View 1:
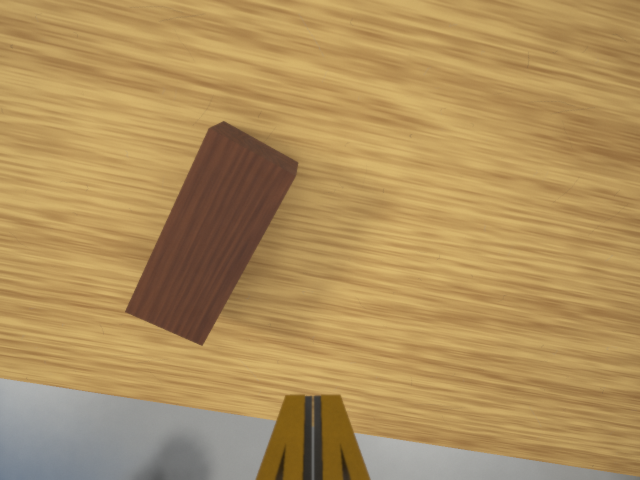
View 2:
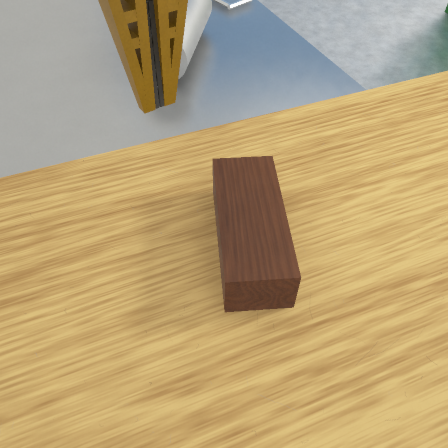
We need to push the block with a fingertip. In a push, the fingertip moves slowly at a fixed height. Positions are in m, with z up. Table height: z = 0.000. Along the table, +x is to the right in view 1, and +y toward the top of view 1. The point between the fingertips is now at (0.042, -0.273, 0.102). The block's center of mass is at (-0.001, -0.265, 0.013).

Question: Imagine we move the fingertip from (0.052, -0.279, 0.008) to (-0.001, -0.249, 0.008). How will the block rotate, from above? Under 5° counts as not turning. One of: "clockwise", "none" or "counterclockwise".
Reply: counterclockwise
